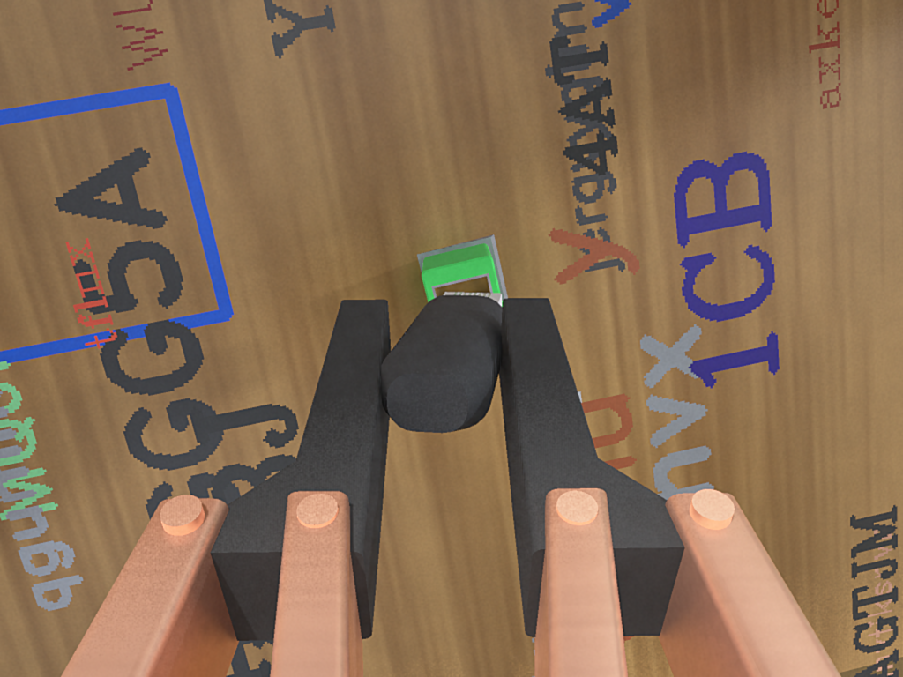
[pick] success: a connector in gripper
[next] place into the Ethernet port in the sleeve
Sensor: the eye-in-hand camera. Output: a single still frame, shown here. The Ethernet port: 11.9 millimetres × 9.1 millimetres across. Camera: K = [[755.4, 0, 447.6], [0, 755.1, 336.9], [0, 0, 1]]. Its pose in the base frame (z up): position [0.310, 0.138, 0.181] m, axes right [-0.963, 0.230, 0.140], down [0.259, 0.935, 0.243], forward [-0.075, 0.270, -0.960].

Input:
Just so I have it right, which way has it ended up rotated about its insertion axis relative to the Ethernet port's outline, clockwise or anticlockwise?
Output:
Clockwise
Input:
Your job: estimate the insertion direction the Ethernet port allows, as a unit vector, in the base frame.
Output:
[-0.14, 0.00, -0.99]
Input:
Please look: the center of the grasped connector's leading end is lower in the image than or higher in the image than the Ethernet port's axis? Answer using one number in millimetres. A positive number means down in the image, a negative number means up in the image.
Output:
-0.5
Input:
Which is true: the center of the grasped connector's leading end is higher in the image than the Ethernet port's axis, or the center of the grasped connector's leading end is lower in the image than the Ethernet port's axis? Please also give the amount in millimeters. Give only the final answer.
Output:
higher, 0.5 mm
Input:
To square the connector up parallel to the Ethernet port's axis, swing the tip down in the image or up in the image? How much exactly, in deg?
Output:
0 degrees
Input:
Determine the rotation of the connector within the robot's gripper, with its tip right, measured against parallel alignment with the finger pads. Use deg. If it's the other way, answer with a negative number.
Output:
9
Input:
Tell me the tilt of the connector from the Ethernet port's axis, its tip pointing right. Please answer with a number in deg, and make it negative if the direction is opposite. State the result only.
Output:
9
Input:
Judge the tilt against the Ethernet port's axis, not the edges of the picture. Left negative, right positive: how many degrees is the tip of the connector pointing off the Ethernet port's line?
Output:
9°
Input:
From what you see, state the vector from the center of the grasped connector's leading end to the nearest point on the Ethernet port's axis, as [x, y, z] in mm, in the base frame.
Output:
[1.7, 0.1, -0.2]
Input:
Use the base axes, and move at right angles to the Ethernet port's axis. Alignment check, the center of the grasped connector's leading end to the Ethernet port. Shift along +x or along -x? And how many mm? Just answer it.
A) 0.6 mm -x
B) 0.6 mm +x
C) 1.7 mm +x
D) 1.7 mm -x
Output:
C
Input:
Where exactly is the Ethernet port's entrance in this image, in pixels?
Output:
(463, 296)
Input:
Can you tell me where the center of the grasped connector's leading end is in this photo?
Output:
(473, 308)
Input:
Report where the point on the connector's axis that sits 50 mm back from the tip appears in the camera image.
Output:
(432, 392)
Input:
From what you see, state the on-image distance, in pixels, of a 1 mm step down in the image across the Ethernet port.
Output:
4.4
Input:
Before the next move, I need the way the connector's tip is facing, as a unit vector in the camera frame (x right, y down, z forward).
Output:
[0.15, -0.28, 0.95]
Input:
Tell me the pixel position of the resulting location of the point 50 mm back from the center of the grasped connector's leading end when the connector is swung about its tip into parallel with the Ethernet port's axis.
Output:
(487, 392)
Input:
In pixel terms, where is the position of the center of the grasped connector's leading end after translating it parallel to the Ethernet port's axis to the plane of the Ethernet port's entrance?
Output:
(471, 294)
